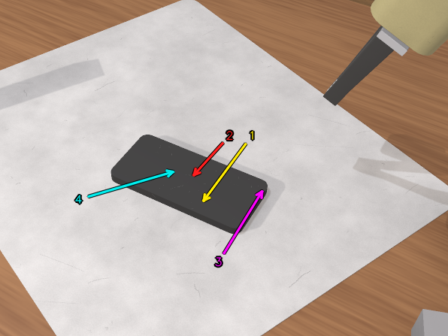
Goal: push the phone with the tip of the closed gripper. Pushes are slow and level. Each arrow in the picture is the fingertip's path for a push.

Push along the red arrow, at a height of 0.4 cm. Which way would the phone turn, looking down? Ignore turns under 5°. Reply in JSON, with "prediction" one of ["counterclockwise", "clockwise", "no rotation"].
{"prediction": "no rotation"}
